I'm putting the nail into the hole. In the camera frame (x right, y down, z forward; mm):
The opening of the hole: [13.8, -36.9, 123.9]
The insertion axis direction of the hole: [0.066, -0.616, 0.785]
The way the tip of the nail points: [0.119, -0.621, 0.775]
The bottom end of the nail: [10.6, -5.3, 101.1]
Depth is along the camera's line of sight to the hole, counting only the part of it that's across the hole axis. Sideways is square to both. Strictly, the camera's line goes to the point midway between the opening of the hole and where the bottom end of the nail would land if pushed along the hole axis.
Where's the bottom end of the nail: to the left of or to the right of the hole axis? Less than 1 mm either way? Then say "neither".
left

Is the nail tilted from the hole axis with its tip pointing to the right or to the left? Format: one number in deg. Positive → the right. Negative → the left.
3

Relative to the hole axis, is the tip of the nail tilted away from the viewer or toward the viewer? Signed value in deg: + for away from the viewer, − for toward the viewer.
0

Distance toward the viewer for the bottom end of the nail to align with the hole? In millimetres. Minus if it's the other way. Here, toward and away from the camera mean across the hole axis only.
10.6
